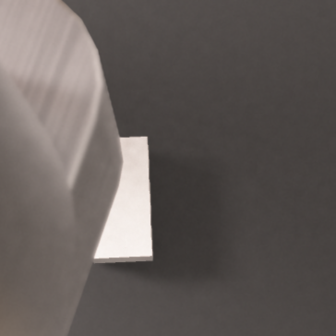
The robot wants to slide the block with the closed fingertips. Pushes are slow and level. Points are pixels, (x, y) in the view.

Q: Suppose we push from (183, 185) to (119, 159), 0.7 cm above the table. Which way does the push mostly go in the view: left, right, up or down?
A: left

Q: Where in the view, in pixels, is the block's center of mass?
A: (120, 201)

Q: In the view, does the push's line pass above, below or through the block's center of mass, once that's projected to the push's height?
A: Above it

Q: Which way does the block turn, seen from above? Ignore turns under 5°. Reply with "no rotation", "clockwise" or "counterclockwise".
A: counterclockwise
